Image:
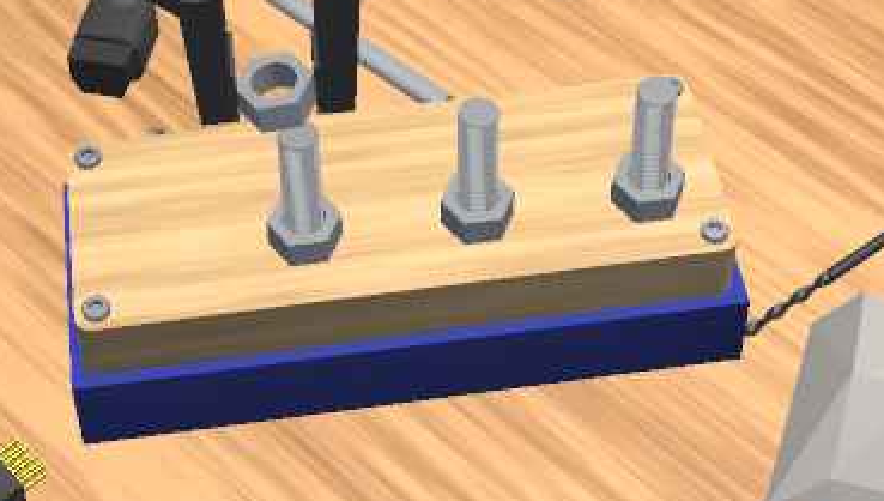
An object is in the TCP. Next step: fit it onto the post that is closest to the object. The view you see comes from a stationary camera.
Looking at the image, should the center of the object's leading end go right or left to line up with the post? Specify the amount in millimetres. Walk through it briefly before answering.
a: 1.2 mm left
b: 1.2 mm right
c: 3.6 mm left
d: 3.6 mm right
Leading end at (279, 104), post at (297, 133)
Gap along the axis ≈ 11.2 mm
Pushed straight on, it lands at (282, 136)
Its miss has a component of 15.5 px left
Scale that way ≈ 4.29 px/mm
Offset = 15.5 / 4.29 = 3.6 mm
=> d
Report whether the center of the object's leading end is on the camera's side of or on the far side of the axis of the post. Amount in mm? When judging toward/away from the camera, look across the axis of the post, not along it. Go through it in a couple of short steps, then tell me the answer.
Leading end at (279, 104), post at (297, 133)
Gap along the axis ≈ 11.2 mm
Pushed straight on, it lands at (282, 136)
Its miss has a component of 1.5 px towards the camera
Scale that way ≈ 3.25 px/mm
Offset = 1.5 / 3.25 = 0.5 mm
=> 0.5 mm to the camera's side
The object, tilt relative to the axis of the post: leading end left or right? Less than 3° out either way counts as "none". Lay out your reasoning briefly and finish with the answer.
Leading end at (279, 104)
10 mm back along its center line: (272, 75)
If it were straight, that would be at (277, 75)
The difference has a component of 4.5 px left
At about 4.42 px/mm, that's 4.5 / 4.42 = 1.0 mm
Its upper end leans asin(1.0 / 10) = 6° that way, so its leading end points right
=> right
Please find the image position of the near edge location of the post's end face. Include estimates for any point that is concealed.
(298, 149)
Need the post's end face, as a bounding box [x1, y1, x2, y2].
[277, 118, 317, 149]
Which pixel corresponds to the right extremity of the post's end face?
(317, 131)
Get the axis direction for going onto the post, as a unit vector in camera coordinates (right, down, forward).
[0.02, 0.71, 0.70]
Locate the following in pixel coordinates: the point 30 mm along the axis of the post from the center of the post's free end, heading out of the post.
(290, 45)
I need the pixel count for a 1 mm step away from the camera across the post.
3.2
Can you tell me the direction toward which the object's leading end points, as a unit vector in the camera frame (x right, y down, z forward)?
[0.12, 0.70, 0.70]
